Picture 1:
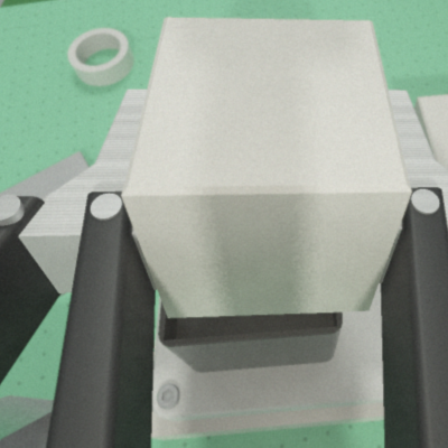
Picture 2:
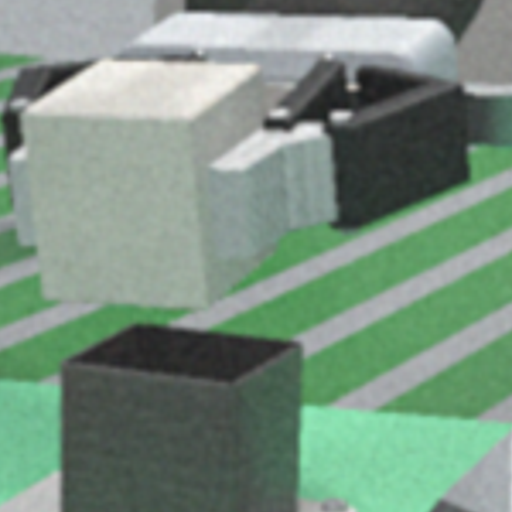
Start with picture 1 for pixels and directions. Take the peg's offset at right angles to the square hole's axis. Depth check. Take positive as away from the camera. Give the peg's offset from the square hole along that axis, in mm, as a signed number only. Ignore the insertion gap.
-2.4
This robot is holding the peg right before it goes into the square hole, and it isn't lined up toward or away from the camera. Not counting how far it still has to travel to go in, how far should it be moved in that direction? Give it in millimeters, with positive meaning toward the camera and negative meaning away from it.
-2.4 mm
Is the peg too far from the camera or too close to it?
Too close to the camera, by 2.4 mm.
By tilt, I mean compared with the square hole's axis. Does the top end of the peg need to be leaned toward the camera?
Yes
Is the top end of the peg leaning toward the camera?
No
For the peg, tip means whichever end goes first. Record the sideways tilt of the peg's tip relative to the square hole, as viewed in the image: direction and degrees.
Left, 5°
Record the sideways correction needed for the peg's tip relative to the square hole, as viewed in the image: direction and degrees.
Right, 5°
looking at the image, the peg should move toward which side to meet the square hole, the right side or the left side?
the left side
